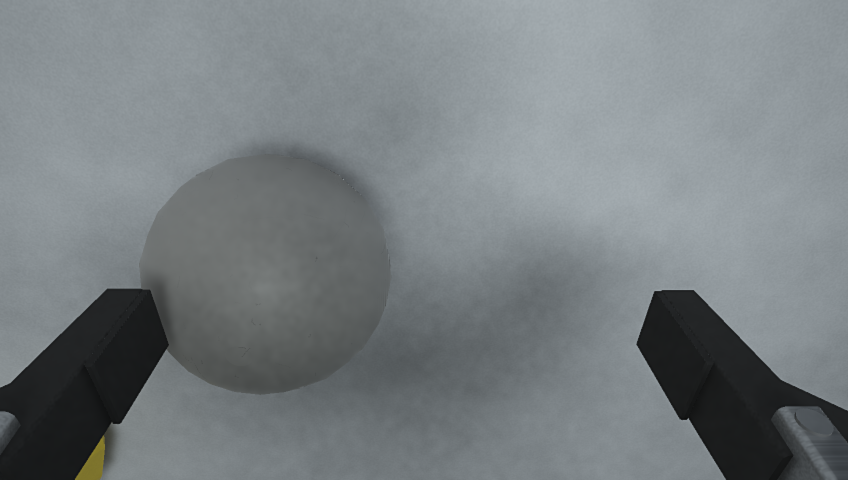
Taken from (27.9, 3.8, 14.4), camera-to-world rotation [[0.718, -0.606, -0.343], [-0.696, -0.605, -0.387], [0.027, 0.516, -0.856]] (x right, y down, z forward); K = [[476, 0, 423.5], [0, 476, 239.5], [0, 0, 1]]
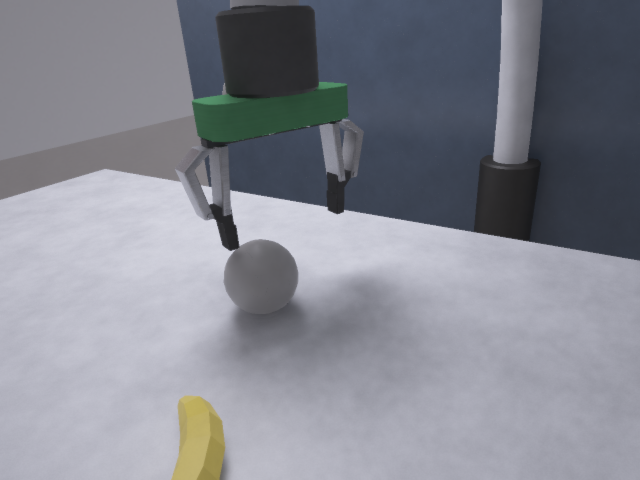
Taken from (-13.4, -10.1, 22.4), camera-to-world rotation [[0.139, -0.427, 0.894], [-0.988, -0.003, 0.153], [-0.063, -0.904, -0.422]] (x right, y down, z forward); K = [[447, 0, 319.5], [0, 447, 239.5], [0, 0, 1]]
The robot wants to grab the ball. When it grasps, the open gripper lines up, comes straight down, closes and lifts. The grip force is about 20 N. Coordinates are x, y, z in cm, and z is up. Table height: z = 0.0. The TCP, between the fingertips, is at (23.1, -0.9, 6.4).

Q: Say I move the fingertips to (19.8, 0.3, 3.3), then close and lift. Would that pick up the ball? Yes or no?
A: Yes

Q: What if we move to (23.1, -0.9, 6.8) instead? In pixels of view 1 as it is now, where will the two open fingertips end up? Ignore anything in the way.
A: (152, 329) and (651, 329)

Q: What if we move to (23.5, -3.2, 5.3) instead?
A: (273, 330) and (685, 330)
